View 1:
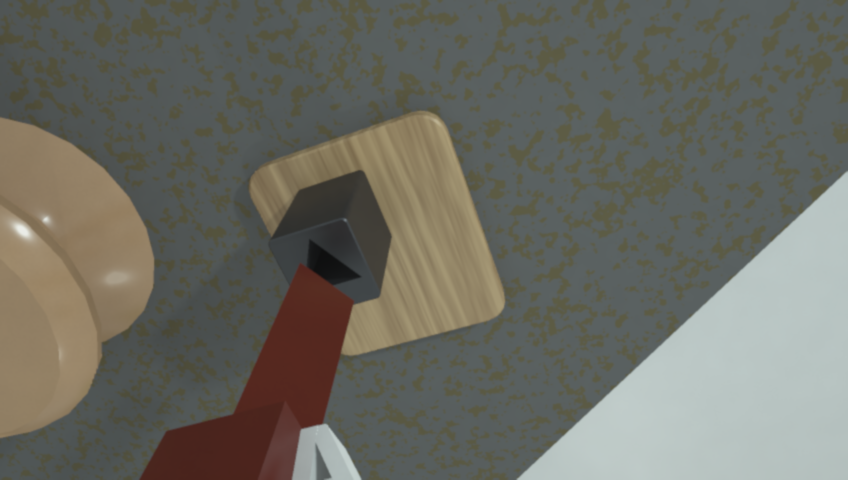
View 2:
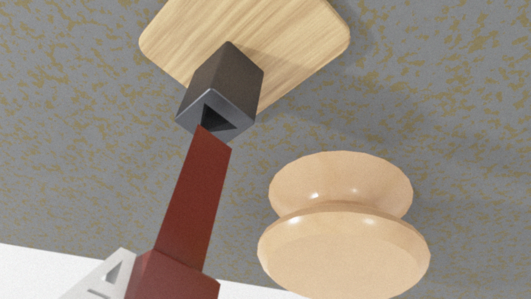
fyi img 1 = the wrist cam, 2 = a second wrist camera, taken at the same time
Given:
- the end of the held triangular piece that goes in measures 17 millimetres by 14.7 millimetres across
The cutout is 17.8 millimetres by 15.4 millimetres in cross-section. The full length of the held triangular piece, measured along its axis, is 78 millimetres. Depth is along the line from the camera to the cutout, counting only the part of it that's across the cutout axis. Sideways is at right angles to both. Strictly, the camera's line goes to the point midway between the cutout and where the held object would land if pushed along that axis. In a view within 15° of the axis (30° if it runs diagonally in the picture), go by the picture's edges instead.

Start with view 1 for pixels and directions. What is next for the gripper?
It's lined up and straight, so guide it straight in.
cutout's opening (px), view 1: (325, 270)
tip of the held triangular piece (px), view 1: (316, 294)
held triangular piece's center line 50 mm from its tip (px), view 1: (262, 442)
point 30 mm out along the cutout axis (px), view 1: (300, 337)
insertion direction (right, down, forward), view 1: [0.06, -0.47, 0.88]
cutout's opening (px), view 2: (213, 122)
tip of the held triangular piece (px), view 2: (207, 142)
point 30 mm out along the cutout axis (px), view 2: (195, 178)
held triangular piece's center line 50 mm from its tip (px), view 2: (169, 262)
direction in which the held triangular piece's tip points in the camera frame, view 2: [0.12, -0.71, 0.69]
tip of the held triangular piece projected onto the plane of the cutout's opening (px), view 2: (213, 122)
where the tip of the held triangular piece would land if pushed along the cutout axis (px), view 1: (325, 270)
